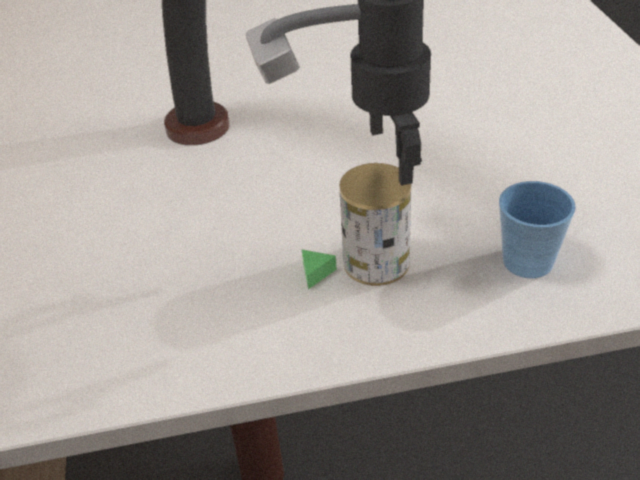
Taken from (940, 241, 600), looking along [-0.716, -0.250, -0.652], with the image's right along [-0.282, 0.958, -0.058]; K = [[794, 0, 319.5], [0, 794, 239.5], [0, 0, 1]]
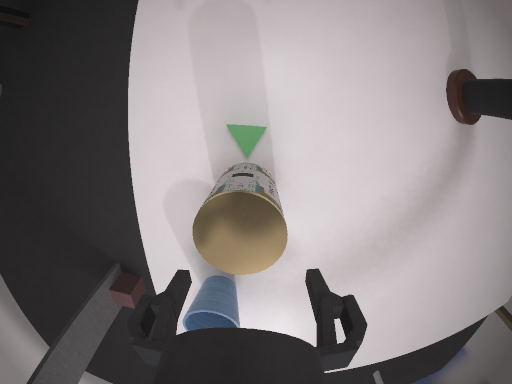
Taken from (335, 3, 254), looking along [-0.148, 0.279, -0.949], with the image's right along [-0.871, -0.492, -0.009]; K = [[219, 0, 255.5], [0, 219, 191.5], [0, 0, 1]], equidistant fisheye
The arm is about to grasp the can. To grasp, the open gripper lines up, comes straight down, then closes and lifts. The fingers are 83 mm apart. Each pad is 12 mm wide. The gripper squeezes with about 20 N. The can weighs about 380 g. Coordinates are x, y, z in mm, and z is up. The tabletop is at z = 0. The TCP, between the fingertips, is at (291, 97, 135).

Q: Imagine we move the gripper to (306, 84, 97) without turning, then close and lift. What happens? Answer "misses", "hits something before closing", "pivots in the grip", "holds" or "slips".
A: holds

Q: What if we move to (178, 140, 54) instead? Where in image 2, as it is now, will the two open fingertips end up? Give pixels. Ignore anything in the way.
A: (279, 291) and (342, 285)

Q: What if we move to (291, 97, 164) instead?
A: (179, 304) and (313, 304)

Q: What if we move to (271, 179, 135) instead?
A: (182, 334) and (268, 339)

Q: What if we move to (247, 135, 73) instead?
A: (230, 279) and (306, 277)
